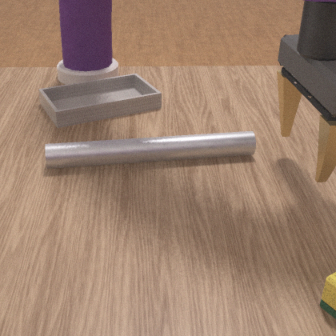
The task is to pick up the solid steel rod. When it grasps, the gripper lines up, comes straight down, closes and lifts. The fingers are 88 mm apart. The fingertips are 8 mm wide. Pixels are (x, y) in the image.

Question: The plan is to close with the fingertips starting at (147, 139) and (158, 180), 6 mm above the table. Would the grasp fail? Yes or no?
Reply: No
